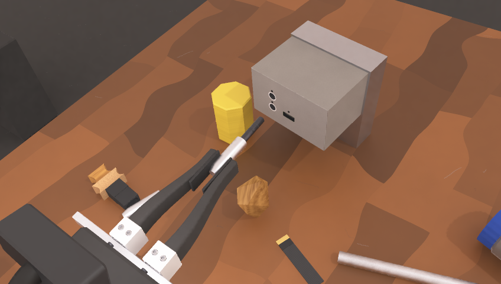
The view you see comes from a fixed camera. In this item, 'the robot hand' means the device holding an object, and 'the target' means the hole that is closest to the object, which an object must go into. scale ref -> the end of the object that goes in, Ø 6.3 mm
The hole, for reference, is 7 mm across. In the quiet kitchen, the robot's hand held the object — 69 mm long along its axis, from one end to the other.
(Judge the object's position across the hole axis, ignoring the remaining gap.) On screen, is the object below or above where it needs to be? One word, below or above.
below

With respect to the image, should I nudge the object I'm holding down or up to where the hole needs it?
up

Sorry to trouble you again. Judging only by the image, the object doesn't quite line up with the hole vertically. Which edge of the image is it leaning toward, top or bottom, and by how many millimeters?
Bottom, 2 mm

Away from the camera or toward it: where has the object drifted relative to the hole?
Toward it

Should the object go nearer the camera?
No

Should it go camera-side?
No.

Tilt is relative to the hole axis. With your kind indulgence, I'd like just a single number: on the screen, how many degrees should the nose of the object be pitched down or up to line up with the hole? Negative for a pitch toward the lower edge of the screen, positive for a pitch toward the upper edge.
-7°
